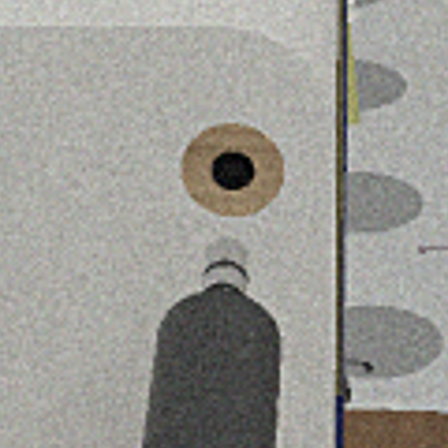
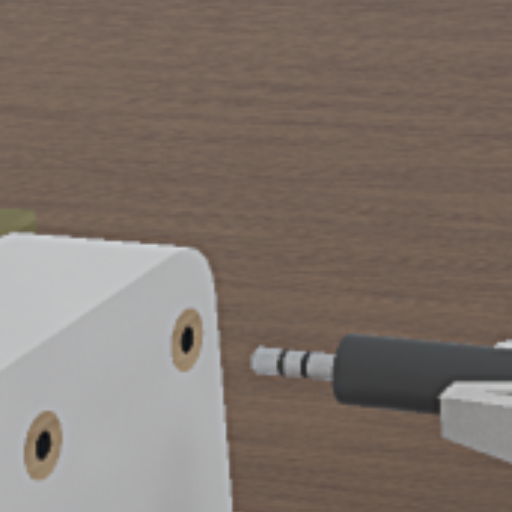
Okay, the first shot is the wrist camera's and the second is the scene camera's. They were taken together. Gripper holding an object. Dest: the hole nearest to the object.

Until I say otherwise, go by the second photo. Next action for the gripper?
Move the object 1.8 mm up in the image and 0.8 mm closer to the camera. Then guide it straight in.
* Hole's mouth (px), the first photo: (232, 170)
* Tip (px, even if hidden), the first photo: (227, 253)
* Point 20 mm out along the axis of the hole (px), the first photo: (220, 292)
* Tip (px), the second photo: (255, 360)
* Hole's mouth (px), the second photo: (187, 339)
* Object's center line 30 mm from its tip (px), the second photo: (456, 379)
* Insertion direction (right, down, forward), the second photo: [-0.94, -0.01, 0.35]
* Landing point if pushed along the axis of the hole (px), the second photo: (188, 353)
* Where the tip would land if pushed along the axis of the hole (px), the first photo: (233, 191)
